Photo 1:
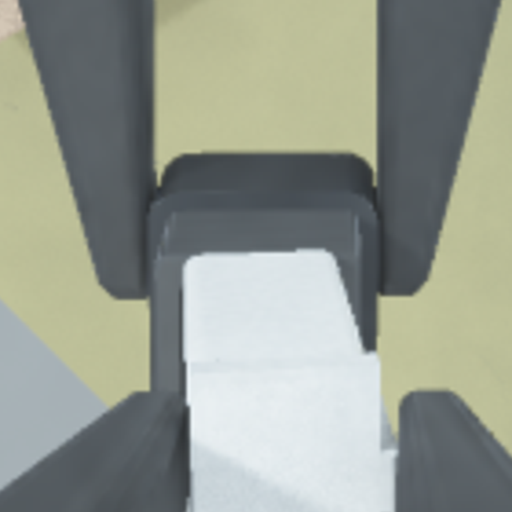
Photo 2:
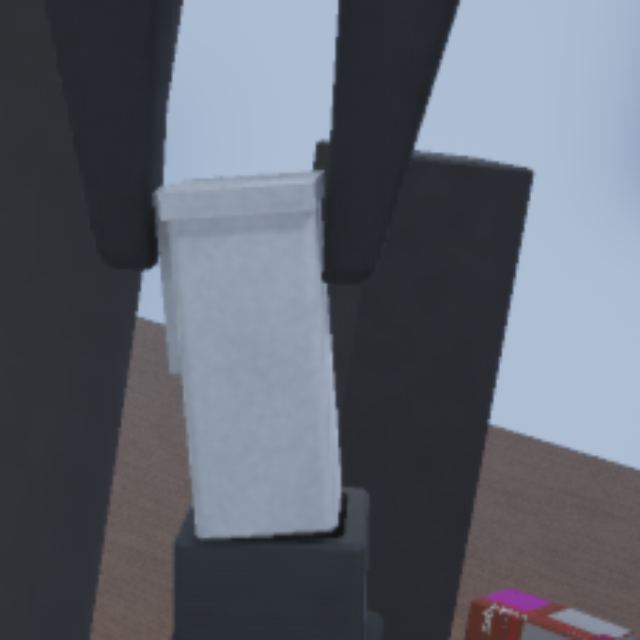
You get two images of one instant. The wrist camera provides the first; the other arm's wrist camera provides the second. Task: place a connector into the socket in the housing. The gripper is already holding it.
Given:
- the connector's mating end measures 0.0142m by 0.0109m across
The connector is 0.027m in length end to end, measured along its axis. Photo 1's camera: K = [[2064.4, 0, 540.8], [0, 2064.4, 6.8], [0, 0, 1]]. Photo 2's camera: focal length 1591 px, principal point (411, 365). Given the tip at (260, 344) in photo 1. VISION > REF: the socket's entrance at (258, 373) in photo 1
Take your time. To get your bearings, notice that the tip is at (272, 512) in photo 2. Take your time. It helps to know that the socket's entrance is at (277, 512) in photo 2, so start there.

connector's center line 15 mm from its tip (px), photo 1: (274, 421)
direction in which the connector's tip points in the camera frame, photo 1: [-0.19, -0.18, 0.97]
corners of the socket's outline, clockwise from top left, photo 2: (217, 488), (348, 491), (344, 539), (197, 535)
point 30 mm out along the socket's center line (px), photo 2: (283, 143)
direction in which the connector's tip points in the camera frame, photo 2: [0.06, 0.98, 0.18]
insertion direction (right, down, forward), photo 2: [-0.03, 0.98, 0.17]
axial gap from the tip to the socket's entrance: 0.7 mm
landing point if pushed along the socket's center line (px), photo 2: (272, 520)
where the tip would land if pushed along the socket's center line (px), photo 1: (261, 341)

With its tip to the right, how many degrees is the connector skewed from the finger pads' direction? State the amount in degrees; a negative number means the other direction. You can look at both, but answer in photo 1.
-8

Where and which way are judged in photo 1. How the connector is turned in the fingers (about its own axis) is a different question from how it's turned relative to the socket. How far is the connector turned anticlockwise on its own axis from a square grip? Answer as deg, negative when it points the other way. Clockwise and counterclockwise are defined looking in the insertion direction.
0

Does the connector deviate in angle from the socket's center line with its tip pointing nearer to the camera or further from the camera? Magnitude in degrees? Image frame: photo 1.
1 deg further

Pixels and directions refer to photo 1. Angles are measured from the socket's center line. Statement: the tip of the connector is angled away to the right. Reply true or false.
false

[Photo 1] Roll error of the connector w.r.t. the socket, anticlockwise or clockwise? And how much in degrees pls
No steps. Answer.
0 deg

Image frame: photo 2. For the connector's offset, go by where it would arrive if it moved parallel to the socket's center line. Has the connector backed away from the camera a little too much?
No

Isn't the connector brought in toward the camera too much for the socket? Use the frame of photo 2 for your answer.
Yes
